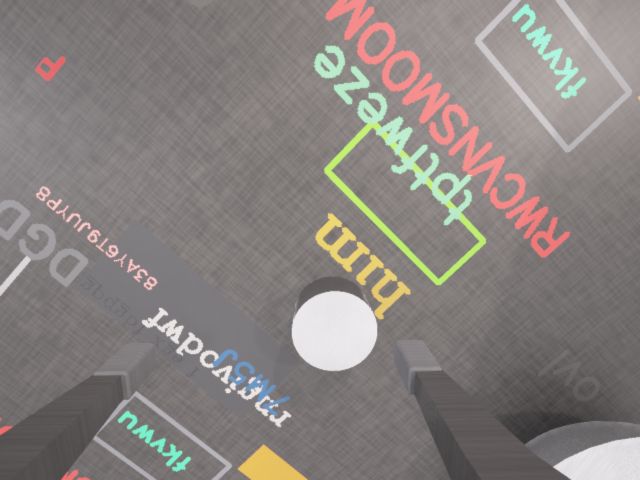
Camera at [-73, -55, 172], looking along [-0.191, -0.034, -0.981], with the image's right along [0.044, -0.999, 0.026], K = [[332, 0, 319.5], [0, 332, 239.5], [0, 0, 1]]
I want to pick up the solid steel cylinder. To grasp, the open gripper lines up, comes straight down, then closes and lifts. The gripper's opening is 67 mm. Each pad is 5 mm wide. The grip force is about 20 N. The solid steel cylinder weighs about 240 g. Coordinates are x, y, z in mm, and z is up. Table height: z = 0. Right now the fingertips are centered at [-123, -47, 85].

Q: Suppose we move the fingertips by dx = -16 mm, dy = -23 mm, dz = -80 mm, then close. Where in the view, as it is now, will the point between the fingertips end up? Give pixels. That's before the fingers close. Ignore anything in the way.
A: [334, 301]

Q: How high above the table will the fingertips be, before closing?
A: 5 mm

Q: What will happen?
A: It's held firmly, and lifts cleanly.

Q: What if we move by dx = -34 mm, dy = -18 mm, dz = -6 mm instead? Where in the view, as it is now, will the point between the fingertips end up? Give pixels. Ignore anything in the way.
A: [331, 442]

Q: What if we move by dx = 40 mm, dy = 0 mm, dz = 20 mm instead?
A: [269, 221]

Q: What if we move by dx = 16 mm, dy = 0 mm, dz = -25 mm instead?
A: [284, 273]
